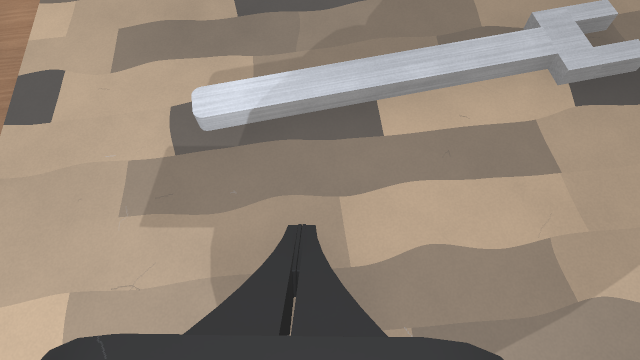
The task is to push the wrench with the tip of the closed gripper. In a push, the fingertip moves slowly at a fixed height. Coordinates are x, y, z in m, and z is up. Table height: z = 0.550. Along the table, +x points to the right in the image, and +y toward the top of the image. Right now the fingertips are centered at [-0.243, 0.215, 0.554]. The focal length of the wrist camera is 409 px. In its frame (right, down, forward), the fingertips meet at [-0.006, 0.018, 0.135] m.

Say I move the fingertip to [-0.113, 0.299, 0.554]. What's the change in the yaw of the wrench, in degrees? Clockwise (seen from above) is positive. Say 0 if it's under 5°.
-12
